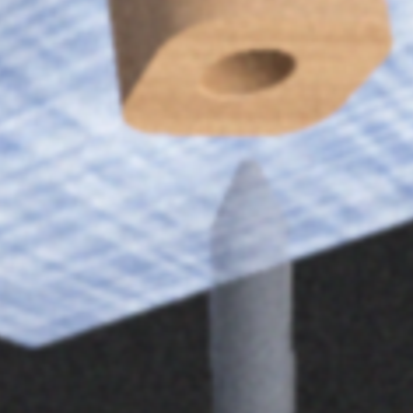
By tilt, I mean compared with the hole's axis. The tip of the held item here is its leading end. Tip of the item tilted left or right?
Right
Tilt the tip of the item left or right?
Left
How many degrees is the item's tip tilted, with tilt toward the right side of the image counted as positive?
6.7°
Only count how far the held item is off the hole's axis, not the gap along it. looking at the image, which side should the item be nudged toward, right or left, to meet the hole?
right
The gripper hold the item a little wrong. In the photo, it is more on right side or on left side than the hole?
Left side
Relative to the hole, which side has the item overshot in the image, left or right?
Left
